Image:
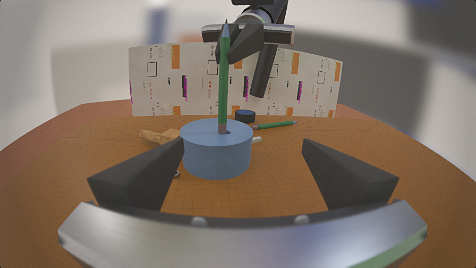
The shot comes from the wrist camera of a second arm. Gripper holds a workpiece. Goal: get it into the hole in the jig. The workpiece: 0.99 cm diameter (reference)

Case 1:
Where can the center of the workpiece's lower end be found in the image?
(222,132)
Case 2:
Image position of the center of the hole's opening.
(226,132)
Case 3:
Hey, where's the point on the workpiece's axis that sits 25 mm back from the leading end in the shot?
(222,111)
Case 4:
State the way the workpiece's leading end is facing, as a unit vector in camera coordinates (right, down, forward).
[-0.05, 0.92, 0.39]
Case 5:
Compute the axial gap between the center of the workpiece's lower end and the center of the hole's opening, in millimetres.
0.3
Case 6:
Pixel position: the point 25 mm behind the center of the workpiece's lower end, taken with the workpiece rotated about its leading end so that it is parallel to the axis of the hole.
(222,111)
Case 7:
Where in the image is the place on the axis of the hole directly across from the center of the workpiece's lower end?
(226,131)
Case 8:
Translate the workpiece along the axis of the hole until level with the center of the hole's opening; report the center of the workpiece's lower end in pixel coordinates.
(222,133)
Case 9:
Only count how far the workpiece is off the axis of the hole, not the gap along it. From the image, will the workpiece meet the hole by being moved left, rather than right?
No
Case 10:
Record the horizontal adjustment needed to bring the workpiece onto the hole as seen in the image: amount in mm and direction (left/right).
4.5 mm right
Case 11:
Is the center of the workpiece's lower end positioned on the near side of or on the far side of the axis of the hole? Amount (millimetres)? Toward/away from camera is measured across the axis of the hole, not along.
Unclear from this view: somewhere between 7.0 mm to the near side and 6.0 mm to the far side. A closer look or another angle would help.
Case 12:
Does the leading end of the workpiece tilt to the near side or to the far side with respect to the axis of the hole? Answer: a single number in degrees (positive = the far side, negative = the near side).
0
